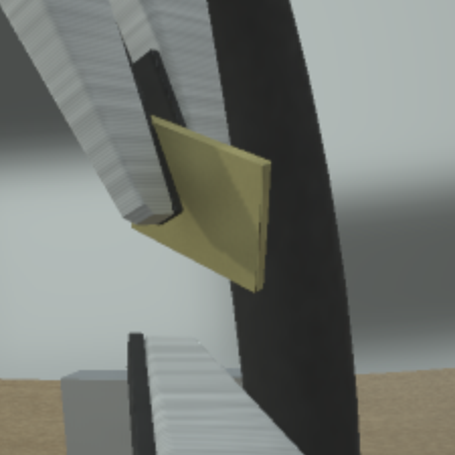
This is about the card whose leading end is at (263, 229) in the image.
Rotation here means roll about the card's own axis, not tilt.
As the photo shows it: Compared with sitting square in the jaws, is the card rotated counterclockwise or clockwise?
counterclockwise

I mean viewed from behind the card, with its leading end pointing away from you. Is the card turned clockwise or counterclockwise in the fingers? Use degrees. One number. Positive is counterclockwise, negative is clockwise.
-20

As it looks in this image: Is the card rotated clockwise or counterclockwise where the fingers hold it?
counterclockwise

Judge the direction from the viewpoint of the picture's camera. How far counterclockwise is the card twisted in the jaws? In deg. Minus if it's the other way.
20
